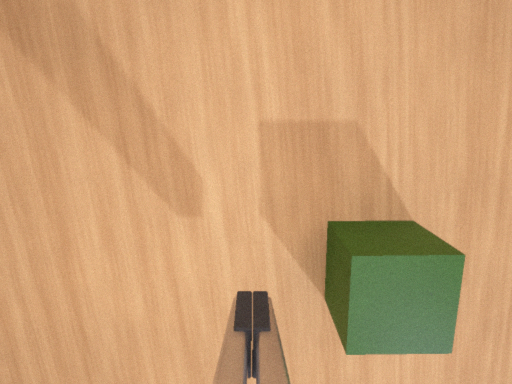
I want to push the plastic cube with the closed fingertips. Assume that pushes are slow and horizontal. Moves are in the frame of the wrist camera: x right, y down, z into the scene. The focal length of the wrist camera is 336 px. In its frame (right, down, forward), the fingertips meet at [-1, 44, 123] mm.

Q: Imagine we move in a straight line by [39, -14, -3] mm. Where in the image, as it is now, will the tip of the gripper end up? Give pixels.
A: [359, 276]

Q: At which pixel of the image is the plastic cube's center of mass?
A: [383, 280]

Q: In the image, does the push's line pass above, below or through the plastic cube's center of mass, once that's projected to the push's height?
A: Above it

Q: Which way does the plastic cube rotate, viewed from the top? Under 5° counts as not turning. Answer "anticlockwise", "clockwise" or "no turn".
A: clockwise

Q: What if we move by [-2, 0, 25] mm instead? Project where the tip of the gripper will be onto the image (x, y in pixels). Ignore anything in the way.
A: [249, 292]
